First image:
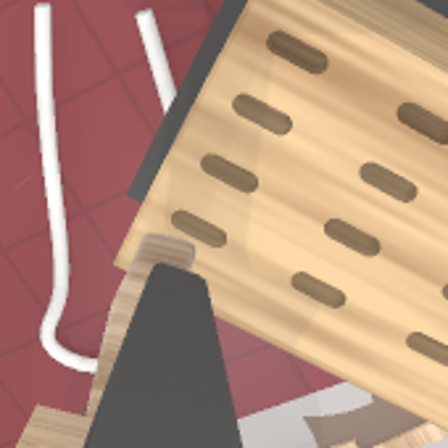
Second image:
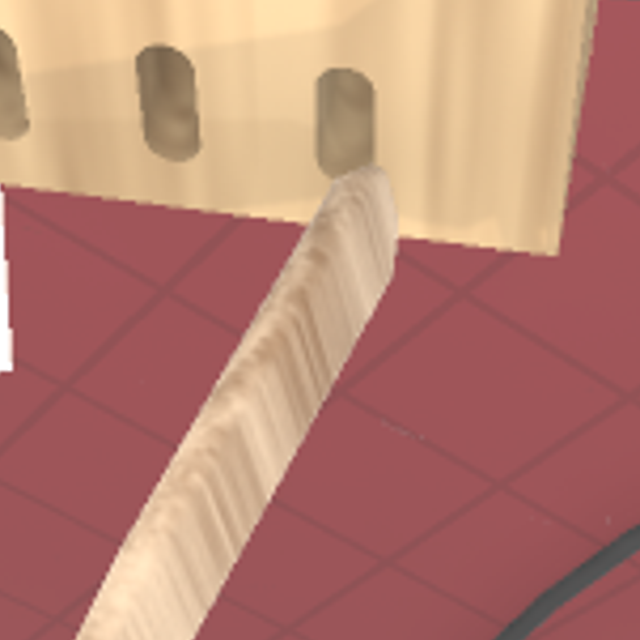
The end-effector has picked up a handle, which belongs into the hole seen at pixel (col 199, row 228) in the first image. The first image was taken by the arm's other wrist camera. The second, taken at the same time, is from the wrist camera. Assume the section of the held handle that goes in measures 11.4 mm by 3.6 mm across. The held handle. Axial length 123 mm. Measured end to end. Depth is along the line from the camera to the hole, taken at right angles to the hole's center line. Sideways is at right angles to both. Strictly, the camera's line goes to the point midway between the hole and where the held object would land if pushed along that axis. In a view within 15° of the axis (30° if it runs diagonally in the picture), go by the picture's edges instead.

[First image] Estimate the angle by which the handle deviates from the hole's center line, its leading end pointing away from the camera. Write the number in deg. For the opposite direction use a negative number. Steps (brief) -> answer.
If it were straight, the handle would be seen about 32° from end-on
It's seen about 18° from end-on
Its tail end leans 32 - 18 = 14° toward the camera, so its leading end points away from the camera
So: +14
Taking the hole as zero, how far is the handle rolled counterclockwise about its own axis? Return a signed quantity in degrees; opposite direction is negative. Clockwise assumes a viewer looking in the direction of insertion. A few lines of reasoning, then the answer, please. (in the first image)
Across its leading end, its midline runs from (155, 236) to (187, 244)
Matched to the hole, that would run from (156, 232) to (186, 247)
So it's rolled about 13° counterclockwise
So: +13
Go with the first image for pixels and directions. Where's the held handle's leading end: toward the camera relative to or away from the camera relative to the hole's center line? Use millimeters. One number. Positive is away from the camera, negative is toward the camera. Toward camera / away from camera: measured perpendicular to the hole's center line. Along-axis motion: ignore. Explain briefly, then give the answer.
The first image: leading end at (171, 240), hole at (199, 228)
The second image: leading end at (382, 197), hole at (345, 127)
Let g be the gap along the axis, d the offset away from the first image's camera, and s the offset to the right in the first image
s ≈ -4.3 mm
In the first image it looks 4.4 mm out along the axis: 0.51 g + 0.86 d + 0.02 s = 4.4
In the second image it looks 4.6 mm out along the axis: 0.72 g - 0.16 d - 0.68 s = 4.6
Solving: g = 3.1 mm, d = 3.4 mm
So: +3.4
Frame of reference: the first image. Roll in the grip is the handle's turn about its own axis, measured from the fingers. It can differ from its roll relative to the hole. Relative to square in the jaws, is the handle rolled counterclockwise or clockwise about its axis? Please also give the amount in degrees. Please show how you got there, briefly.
Across its leading end, its midline runs from (155, 236) to (187, 244)
Square in the fingers, that would run from (156, 233) to (186, 247)
So it's rolled about 13° counterclockwise
So: Counterclockwise, 13°
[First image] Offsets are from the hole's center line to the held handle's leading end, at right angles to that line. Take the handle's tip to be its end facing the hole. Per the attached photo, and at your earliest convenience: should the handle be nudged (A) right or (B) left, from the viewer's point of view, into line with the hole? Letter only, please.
A
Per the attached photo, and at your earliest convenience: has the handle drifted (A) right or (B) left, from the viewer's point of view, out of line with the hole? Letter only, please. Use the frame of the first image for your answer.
B
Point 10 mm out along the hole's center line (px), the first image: (189, 252)
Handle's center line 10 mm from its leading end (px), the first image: (165, 255)
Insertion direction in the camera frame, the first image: [0.08, -0.56, 0.82]
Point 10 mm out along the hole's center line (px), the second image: (324, 219)
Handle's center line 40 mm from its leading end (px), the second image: (174, 565)
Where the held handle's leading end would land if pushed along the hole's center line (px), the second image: (388, 169)
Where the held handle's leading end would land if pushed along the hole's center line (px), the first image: (174, 233)
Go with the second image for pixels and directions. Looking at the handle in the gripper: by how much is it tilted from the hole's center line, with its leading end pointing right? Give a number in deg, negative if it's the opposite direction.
+14
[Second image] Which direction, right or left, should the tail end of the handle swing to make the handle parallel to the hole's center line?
Right
